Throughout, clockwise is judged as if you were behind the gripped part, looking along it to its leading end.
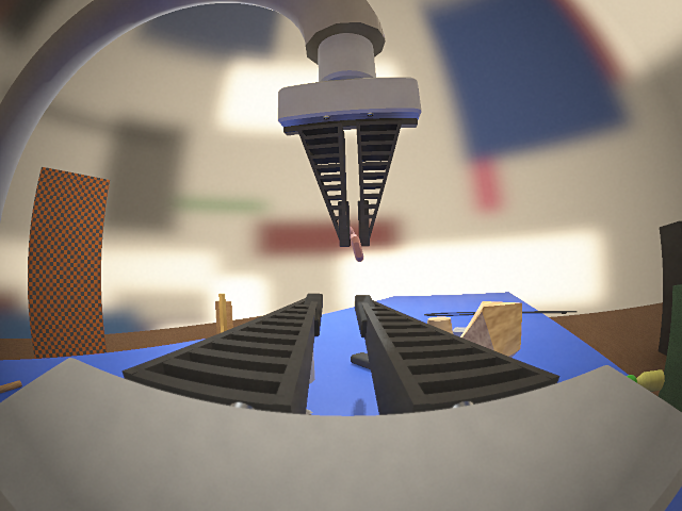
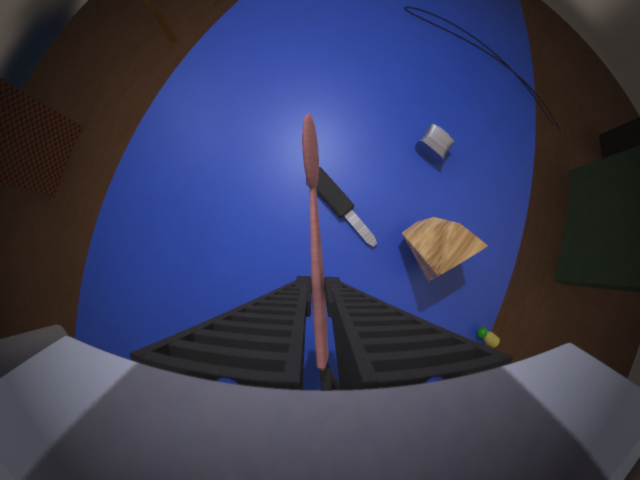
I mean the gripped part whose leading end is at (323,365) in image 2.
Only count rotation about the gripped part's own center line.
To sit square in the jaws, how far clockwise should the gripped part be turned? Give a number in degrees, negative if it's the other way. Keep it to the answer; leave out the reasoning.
-12
